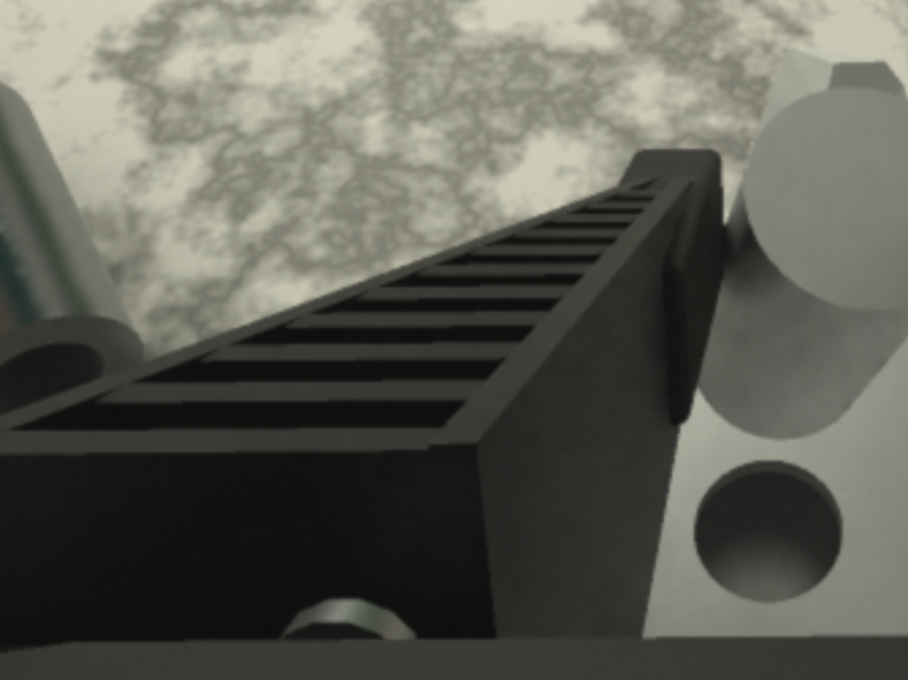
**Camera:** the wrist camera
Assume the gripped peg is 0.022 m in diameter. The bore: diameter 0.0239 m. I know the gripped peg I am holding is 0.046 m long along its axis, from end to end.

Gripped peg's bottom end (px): (779, 350)
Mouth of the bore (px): (768, 528)
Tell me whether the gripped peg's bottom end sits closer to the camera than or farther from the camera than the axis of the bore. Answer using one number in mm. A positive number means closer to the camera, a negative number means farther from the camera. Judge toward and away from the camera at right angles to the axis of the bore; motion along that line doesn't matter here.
2
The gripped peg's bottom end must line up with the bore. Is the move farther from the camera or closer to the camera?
Farther
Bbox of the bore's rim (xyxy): [693, 460, 842, 602]
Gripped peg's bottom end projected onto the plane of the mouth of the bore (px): (764, 542)
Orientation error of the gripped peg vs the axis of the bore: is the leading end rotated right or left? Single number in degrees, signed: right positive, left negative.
-8.3
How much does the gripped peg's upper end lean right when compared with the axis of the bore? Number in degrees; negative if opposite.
8.3
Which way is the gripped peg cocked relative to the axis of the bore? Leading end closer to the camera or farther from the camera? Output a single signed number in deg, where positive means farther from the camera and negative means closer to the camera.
11.5
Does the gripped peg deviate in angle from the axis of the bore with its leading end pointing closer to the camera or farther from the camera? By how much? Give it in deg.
Farther, 11.5°
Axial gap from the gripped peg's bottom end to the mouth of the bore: 61 mm
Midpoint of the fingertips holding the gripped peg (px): (844, 211)
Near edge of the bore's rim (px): (763, 602)
